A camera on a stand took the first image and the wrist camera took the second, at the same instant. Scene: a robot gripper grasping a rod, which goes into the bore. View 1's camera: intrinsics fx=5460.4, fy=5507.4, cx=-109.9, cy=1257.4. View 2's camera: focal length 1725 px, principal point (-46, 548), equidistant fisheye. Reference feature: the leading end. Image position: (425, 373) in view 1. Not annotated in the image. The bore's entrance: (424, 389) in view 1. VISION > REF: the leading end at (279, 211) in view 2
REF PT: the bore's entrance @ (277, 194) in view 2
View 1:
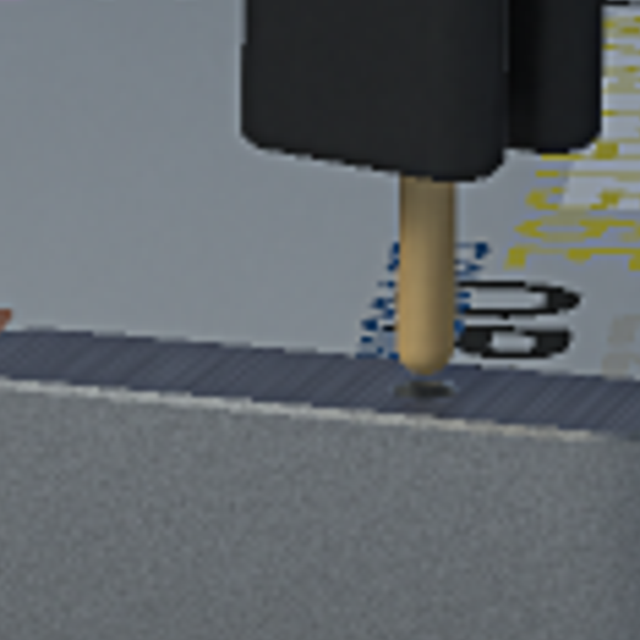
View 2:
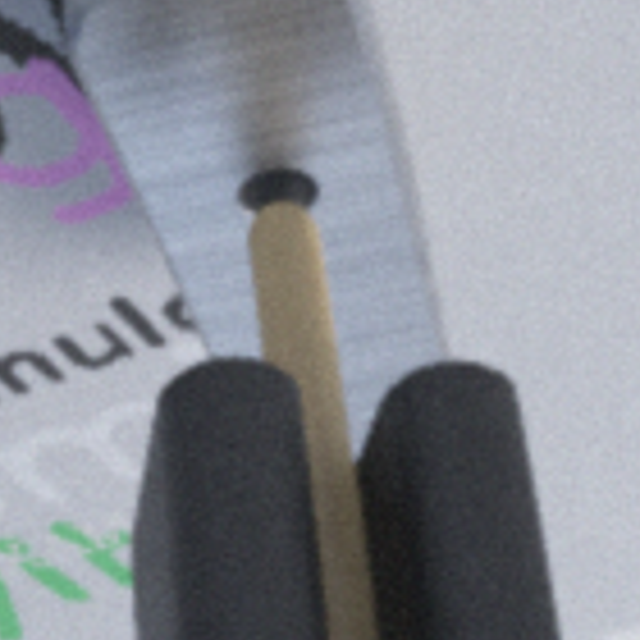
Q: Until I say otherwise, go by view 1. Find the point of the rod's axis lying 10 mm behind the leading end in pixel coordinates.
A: (427, 245)
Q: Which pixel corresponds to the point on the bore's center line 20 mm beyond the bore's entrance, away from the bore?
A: (430, 130)
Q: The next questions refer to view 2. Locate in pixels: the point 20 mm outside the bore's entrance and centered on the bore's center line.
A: (314, 473)
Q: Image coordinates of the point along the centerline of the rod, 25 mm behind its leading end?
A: (328, 574)
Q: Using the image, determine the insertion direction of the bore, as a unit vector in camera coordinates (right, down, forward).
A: [0.00, -0.89, 0.47]
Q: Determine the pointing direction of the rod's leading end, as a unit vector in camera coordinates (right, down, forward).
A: [-0.01, -0.89, 0.47]
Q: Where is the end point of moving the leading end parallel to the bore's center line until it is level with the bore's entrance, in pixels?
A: (277, 195)
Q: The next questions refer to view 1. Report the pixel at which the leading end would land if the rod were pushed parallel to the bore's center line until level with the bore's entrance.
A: (425, 389)
